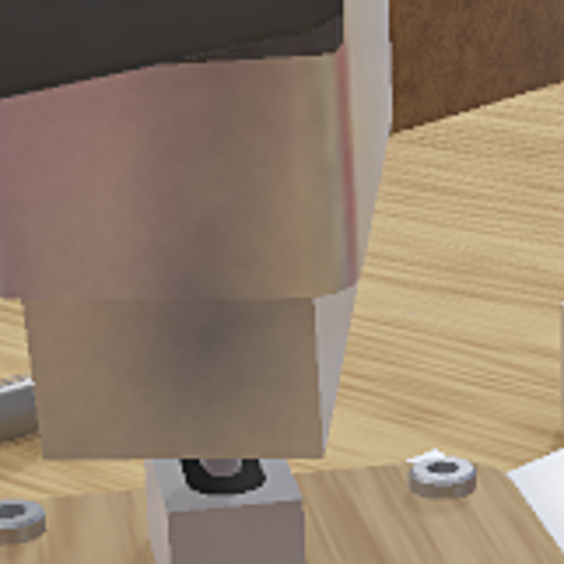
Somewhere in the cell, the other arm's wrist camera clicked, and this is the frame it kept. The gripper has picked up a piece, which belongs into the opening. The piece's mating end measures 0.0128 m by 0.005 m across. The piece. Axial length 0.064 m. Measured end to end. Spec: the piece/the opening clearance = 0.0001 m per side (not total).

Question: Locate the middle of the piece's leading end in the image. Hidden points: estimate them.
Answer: [227, 456]
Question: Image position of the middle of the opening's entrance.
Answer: [218, 458]
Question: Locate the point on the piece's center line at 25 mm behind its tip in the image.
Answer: [196, 94]
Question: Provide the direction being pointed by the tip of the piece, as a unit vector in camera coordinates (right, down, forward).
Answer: [0.02, 0.89, 0.46]
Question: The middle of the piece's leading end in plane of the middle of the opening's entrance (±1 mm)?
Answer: yes
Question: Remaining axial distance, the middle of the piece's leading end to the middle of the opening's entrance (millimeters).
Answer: 0.7 mm
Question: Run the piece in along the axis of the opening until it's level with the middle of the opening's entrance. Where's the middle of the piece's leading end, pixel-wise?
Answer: [227, 465]
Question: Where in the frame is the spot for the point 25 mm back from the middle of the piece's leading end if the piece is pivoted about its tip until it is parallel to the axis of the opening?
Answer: [208, 81]
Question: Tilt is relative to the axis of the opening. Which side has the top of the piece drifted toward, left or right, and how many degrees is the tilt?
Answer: Left, 2°
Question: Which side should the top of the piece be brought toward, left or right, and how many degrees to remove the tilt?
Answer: Right, 2°
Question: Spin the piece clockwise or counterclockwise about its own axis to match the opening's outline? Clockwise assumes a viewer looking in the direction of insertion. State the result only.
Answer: counterclockwise
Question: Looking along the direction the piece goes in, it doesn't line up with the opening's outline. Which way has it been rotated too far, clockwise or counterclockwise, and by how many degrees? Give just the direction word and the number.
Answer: clockwise 16
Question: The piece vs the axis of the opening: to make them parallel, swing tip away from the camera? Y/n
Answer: no
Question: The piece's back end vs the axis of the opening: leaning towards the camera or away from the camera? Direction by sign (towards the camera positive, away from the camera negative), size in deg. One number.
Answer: 7
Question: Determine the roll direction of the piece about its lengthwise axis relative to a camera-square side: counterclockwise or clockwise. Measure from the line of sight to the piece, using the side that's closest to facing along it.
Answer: clockwise
